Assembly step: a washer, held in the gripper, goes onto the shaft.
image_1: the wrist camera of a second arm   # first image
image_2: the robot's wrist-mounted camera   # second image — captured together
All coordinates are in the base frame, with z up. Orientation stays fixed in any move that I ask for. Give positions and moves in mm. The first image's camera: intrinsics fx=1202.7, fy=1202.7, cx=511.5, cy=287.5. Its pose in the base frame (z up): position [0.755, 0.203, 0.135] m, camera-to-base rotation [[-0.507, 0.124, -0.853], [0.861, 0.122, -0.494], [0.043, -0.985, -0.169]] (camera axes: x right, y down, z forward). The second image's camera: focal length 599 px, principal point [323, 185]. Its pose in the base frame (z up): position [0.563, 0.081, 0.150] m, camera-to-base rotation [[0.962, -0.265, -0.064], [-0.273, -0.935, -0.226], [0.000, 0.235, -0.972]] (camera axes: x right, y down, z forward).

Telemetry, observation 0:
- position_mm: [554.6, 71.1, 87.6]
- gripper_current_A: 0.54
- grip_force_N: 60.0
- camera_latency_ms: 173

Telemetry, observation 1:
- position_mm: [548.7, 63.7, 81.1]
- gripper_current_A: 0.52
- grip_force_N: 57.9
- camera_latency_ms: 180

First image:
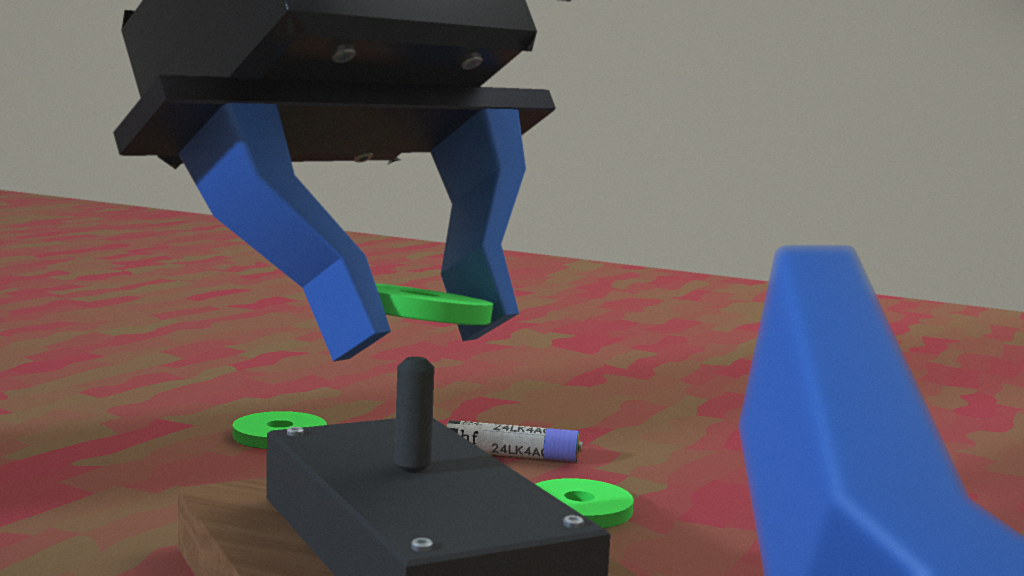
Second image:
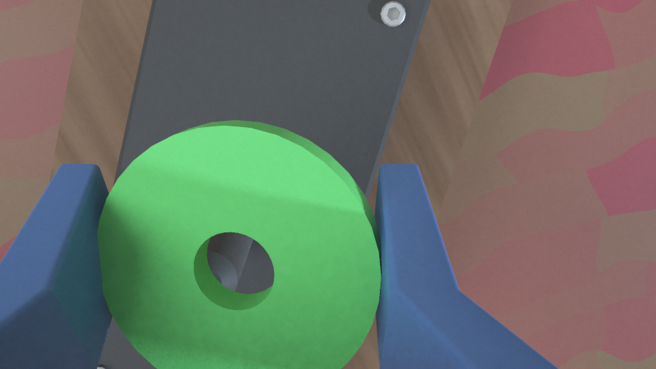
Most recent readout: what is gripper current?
0.52 A
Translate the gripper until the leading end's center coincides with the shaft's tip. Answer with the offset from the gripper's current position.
[-9.4, -6.3, -12.6]
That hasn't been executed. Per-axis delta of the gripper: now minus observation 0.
[-5.9, -7.4, -6.5]
